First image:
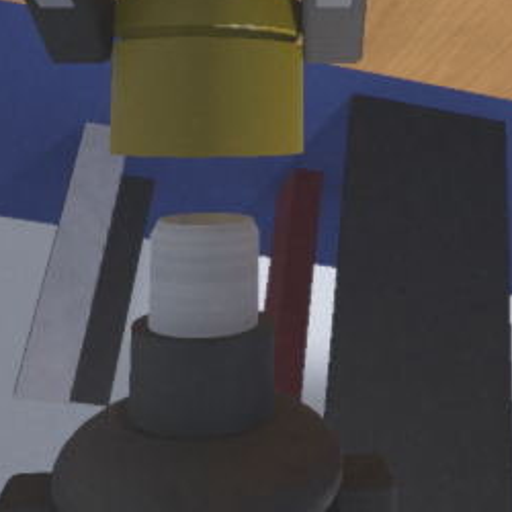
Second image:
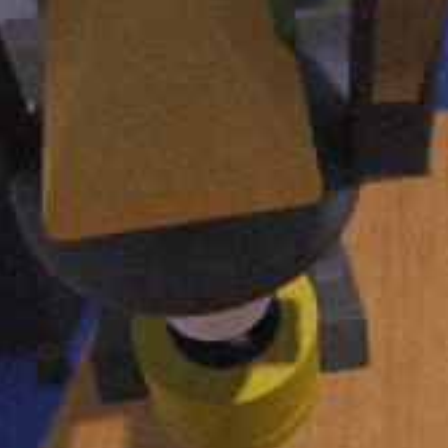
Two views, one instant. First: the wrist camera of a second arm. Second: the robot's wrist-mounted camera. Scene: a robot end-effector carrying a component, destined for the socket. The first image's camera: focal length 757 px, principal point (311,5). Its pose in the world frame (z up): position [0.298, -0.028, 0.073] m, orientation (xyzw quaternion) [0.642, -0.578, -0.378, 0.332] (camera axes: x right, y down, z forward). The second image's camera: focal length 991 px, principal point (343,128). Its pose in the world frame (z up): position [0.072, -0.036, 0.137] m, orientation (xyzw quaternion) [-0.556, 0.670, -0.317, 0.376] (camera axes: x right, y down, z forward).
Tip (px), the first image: (205,218)
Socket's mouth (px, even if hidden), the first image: (207,152)
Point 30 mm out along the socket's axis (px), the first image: (203,365)
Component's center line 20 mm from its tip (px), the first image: (203,359)
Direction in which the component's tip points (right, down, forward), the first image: [0.00, -0.99, 0.14]
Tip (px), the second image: (217,296)
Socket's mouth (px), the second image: (224,316)
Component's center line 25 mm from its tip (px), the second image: (198,198)
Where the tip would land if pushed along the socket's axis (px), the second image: (223,327)
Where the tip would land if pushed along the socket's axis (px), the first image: (207,151)

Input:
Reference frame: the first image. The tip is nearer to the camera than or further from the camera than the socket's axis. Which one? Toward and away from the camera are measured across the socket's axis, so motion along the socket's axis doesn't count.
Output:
Further

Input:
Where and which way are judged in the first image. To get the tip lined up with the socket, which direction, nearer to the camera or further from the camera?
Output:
Nearer

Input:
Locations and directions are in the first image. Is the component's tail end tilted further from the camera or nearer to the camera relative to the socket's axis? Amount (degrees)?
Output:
0 deg

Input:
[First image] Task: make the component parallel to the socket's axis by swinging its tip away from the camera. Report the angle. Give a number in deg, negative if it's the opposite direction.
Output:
0

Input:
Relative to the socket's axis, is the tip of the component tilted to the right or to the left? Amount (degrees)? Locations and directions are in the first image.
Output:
0 deg

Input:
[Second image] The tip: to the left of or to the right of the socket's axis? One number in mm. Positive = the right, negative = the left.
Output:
0

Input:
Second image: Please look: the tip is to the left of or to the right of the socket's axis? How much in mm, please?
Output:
0 mm
